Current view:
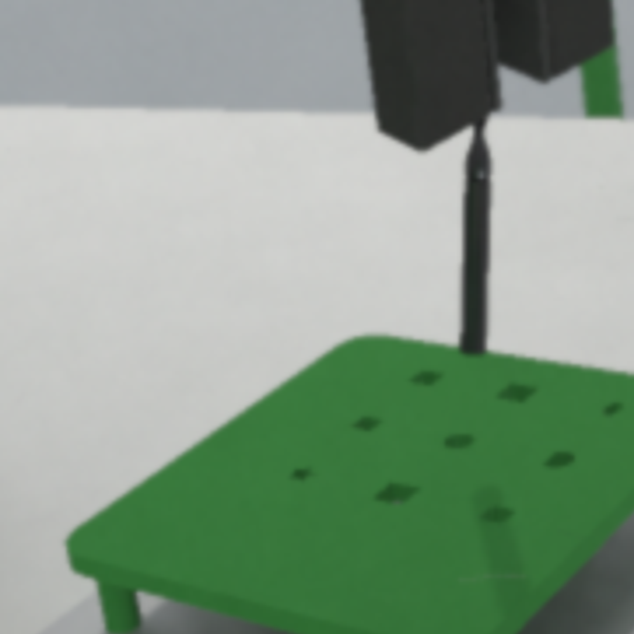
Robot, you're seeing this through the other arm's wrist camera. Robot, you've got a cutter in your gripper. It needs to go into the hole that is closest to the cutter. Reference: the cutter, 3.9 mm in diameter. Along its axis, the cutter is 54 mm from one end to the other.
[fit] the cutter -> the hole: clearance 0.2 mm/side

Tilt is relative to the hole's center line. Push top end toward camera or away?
toward

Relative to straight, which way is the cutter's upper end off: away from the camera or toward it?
Its upper end is off away from the camera.

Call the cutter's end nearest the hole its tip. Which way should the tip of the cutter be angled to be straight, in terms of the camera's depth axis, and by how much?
Away from the camera, 10.8°

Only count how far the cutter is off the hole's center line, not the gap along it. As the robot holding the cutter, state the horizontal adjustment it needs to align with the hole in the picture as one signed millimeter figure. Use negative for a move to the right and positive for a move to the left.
+3.4 mm

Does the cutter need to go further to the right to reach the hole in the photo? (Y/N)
N

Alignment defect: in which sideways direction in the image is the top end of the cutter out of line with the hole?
Right

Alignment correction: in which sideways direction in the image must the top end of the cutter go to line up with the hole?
Left

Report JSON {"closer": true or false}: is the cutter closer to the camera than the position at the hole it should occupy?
{"closer": false}

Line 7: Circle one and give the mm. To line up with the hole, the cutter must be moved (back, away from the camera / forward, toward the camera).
Forward, toward the camera, 1.6 mm

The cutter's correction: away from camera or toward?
Toward the camera.
